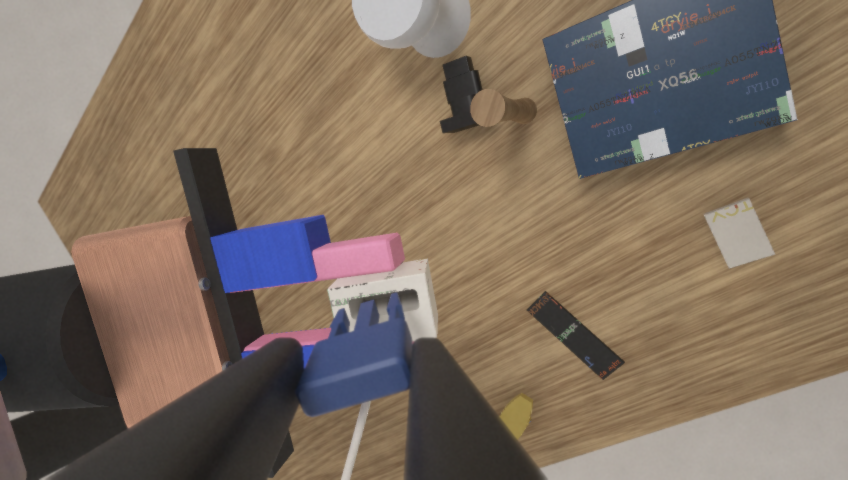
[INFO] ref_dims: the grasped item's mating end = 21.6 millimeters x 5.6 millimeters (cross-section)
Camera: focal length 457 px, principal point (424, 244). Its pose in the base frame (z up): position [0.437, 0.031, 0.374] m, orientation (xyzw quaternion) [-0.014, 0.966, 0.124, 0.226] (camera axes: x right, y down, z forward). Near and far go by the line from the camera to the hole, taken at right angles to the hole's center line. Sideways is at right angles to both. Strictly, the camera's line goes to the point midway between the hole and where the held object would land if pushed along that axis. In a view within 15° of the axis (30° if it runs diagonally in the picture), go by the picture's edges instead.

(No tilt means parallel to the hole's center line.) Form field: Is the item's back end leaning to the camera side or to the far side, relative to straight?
The back end leans 3.1° to the far side.
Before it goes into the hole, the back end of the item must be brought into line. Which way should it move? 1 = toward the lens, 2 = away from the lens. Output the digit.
1
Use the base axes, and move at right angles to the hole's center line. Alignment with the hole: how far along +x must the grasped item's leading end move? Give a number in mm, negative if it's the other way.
-3.0
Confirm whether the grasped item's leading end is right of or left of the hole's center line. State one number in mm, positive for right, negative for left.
-3.3
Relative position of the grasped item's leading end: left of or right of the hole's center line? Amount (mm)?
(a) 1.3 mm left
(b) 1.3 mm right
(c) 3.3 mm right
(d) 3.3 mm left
d
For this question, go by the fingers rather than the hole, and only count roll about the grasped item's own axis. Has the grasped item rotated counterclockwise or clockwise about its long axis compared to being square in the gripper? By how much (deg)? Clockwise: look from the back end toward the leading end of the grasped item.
16.9 degrees counterclockwise
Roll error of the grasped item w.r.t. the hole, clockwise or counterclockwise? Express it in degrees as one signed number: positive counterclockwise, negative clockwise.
6.5
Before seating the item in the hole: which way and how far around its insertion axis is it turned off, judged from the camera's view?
counterclockwise 6.5°
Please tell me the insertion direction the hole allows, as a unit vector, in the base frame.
[0.40, 0.08, -0.91]
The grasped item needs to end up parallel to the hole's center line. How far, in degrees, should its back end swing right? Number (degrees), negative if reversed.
-6.2
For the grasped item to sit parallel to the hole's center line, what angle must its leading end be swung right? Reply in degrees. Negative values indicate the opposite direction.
6.2
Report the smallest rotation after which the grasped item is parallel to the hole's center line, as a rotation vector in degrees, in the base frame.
[5, 4, 3]
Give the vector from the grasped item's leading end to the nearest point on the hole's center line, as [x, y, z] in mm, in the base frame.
[-3.0, 0.9, -1.2]
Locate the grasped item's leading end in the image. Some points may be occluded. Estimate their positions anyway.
(370, 308)
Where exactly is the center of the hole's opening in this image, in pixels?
(383, 304)
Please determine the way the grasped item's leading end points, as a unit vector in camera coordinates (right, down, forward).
[-0.03, -0.27, 0.96]
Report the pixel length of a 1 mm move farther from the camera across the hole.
2.9
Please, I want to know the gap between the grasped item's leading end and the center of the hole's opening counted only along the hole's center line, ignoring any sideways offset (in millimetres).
7.3
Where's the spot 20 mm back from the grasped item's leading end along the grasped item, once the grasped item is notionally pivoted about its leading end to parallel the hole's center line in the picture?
(358, 331)
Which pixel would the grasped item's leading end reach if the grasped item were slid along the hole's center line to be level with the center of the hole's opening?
(373, 301)
